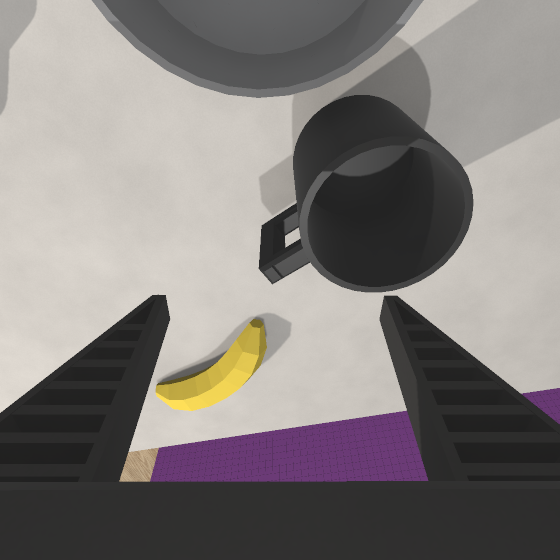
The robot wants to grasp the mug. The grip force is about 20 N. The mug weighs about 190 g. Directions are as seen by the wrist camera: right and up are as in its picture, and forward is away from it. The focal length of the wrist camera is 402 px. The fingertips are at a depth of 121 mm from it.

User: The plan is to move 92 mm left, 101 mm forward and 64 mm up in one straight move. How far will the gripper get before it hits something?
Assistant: All the way

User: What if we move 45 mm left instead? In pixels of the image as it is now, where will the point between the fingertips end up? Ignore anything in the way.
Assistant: (123, 307)

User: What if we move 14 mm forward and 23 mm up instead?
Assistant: (275, 236)
